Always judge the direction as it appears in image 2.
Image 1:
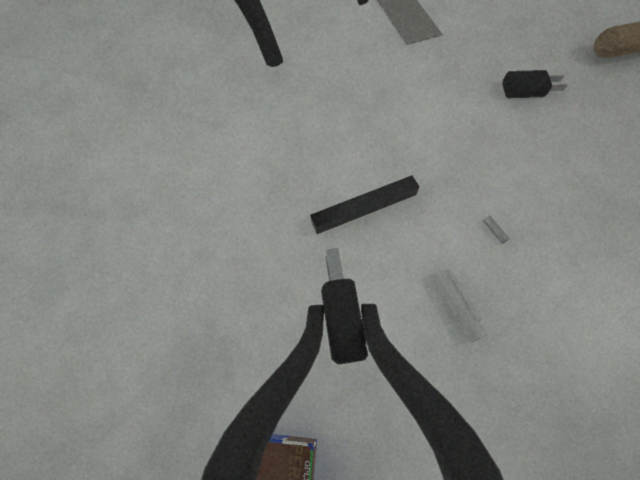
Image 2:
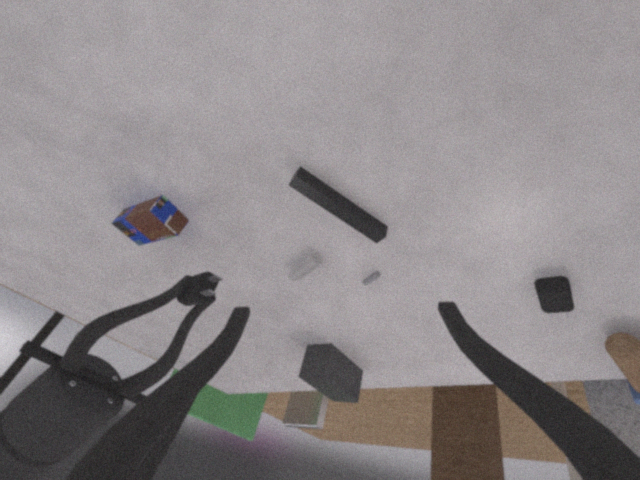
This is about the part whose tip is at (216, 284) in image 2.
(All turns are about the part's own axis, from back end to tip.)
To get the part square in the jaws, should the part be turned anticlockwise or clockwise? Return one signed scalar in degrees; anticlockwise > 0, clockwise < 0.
-5
